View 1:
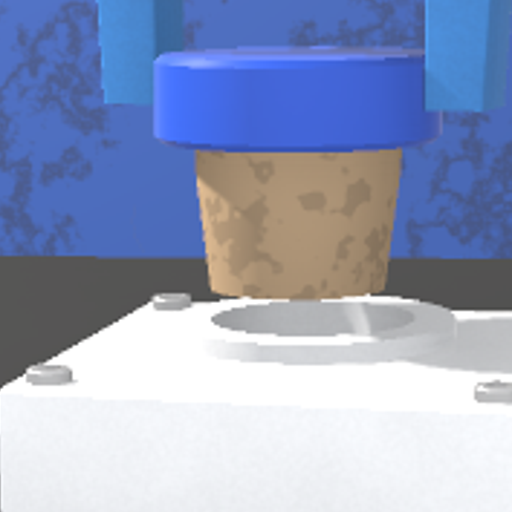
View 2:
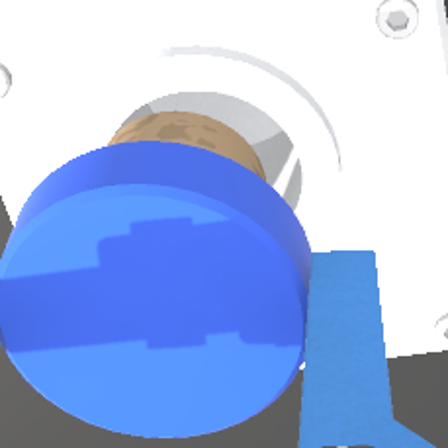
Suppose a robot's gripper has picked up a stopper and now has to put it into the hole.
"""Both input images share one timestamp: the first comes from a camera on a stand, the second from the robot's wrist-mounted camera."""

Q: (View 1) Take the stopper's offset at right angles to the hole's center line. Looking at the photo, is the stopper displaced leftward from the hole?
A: Yes
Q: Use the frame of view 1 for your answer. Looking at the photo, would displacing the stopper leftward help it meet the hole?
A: No
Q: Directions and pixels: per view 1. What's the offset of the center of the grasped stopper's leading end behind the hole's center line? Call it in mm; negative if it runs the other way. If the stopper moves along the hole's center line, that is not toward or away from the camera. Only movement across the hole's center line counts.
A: 2
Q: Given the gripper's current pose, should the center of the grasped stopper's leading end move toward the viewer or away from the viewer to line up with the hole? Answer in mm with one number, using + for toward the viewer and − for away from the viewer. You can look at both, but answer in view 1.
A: 2
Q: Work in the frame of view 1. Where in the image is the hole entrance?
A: (312, 317)
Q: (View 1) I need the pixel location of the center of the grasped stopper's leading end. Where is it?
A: (297, 287)
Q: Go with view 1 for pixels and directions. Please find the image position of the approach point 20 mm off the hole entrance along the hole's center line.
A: (311, 180)
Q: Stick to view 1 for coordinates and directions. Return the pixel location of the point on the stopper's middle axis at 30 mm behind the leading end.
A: (297, 79)
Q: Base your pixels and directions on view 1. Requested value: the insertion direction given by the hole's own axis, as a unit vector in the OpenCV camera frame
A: [0.03, 0.97, 0.23]
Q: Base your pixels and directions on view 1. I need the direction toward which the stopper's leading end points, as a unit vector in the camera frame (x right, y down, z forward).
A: [0.01, 0.98, 0.21]
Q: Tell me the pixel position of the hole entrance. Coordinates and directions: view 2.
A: (204, 176)
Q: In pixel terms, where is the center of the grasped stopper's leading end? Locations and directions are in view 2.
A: (182, 185)
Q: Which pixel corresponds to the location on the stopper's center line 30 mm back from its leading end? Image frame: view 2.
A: (155, 306)
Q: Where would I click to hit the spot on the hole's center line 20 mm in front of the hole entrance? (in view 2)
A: (189, 254)
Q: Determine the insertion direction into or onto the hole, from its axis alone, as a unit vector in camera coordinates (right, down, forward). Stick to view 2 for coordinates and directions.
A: [0.00, -0.59, 0.81]
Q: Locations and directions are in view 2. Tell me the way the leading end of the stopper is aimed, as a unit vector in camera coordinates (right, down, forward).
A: [-0.01, -0.57, 0.82]
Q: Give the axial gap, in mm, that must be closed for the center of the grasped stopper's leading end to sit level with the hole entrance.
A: 4 mm
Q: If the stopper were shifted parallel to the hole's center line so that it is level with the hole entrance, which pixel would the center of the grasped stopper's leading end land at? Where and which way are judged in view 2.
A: (185, 170)
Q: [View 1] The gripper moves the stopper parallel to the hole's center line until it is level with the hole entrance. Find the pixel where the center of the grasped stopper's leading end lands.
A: (297, 315)
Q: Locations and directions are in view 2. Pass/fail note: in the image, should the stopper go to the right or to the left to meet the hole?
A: To the right
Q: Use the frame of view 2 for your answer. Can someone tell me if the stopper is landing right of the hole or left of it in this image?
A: It's landing left of it.
